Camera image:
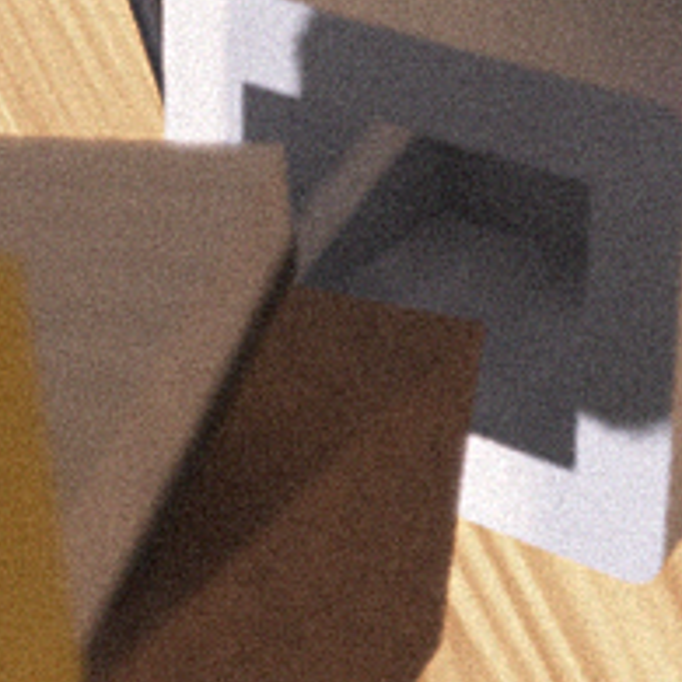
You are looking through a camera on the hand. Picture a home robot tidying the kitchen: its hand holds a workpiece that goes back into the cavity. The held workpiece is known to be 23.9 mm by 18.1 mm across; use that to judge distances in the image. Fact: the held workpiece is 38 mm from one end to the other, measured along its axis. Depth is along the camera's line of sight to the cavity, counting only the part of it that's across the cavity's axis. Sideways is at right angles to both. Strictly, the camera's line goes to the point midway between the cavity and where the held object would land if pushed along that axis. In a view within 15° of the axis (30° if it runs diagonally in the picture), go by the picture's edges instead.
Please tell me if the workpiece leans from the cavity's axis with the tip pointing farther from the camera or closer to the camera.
farther

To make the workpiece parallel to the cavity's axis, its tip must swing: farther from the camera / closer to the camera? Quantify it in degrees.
19 deg closer

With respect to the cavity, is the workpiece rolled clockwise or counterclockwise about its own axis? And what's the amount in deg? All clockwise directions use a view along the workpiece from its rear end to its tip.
0 deg

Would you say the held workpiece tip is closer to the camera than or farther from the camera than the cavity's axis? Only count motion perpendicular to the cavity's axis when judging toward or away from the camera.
farther

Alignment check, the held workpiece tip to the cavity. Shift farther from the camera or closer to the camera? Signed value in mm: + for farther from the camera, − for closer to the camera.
-3
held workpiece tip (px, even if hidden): (259, 437)
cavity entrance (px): (405, 273)
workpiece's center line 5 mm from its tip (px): (212, 476)
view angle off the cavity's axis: 46 deg
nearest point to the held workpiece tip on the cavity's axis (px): (264, 376)
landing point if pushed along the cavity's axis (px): (399, 329)
